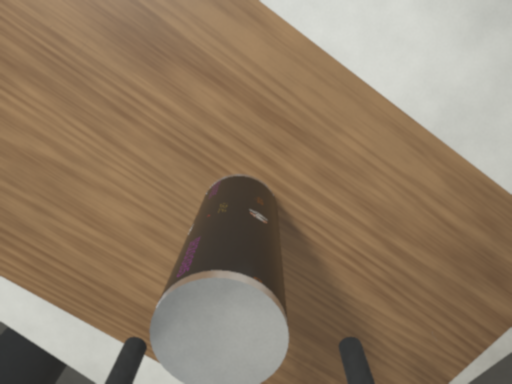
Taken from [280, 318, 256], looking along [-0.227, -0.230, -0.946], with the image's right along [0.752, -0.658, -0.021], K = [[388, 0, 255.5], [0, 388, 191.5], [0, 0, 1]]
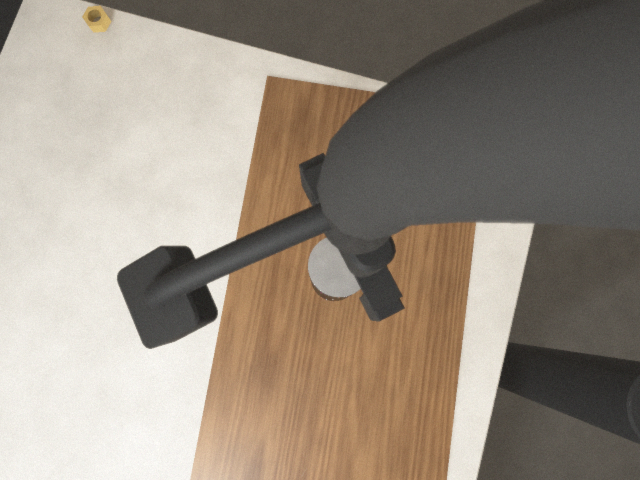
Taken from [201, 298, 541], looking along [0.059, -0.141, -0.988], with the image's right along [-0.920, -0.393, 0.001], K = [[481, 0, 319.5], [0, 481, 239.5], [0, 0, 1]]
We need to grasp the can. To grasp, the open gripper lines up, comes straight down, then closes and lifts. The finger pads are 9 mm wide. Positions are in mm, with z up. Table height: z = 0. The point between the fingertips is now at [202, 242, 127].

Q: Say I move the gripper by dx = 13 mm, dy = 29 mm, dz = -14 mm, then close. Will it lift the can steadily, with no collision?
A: No.
